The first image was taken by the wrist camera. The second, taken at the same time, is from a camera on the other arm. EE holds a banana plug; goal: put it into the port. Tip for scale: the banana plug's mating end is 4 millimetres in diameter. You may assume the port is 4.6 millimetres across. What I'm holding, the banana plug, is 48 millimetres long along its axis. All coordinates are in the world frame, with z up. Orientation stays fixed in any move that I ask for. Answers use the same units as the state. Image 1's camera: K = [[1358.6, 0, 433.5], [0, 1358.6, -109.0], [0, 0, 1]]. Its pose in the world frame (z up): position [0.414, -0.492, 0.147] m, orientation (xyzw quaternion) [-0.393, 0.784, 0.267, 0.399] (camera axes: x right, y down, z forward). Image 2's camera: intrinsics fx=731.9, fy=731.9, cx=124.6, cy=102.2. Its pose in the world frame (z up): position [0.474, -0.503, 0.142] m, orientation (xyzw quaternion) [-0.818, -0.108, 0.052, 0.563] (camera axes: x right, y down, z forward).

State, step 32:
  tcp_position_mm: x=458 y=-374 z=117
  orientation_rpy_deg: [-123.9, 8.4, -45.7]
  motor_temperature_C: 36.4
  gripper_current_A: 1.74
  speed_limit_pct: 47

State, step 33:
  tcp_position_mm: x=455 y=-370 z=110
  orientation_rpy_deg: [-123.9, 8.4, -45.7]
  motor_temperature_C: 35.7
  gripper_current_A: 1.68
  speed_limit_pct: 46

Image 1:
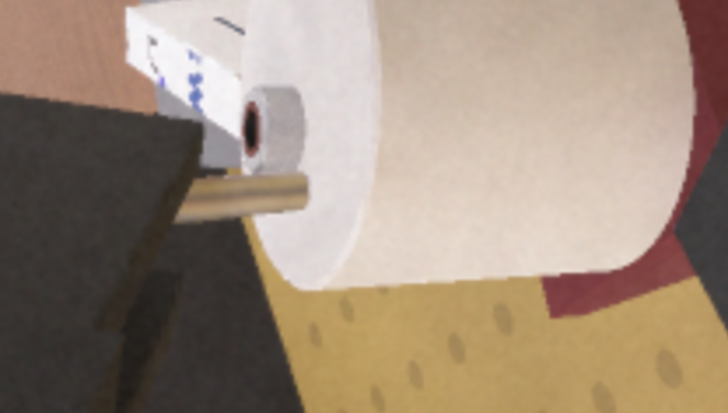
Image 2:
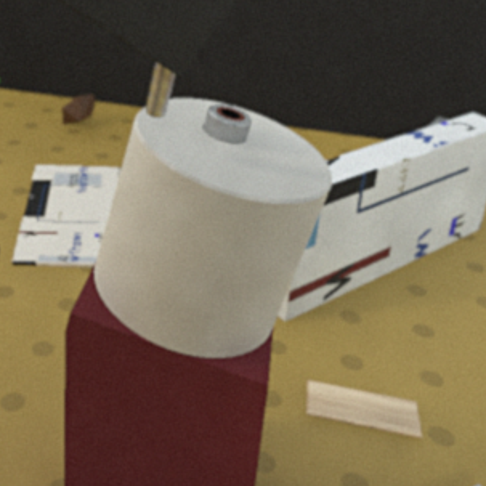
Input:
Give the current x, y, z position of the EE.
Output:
x=455 y=-370 z=110
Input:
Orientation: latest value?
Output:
[-123.9, 8.4, -45.7]
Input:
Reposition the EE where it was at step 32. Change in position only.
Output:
x=3 y=-4 z=7
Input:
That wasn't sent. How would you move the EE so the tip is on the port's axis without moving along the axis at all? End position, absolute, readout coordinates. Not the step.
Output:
x=469 y=-353 z=107
